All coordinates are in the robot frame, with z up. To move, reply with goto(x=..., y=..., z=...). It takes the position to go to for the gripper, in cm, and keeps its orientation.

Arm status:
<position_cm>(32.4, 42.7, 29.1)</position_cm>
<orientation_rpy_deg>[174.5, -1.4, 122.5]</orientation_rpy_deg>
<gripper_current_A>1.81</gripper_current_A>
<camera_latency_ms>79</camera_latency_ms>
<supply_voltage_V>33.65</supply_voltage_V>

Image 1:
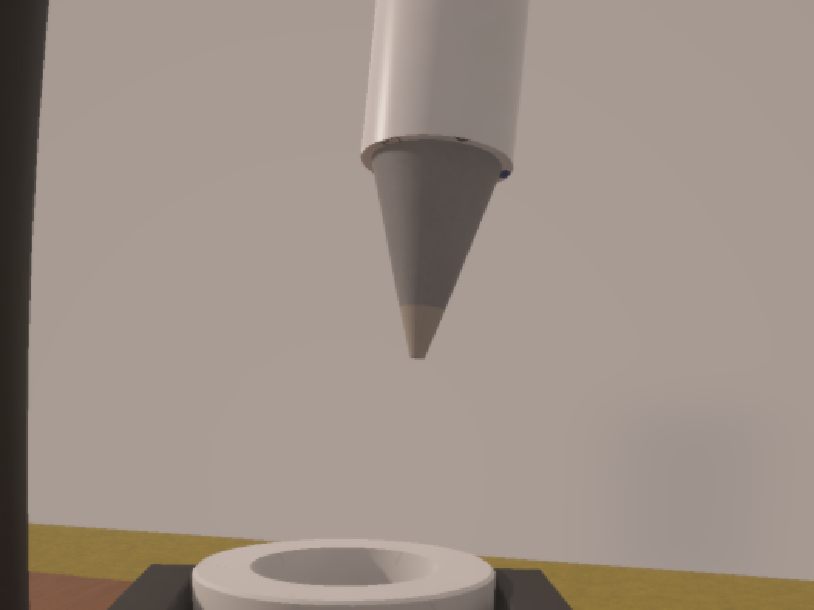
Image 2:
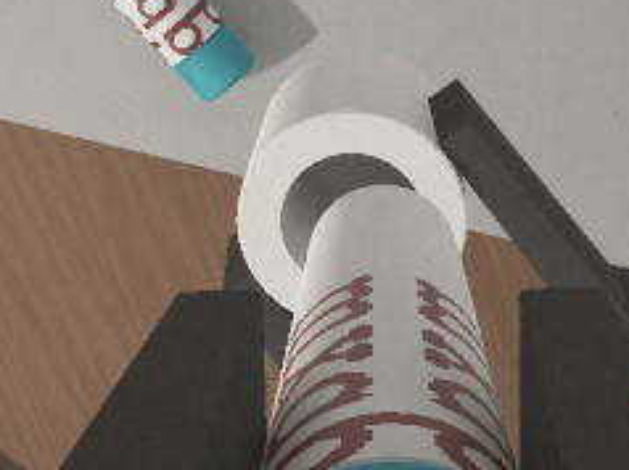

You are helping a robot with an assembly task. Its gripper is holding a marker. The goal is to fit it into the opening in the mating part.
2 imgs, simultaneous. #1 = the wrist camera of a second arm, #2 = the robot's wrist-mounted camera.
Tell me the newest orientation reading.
[174.5, -1.4, 122.5]
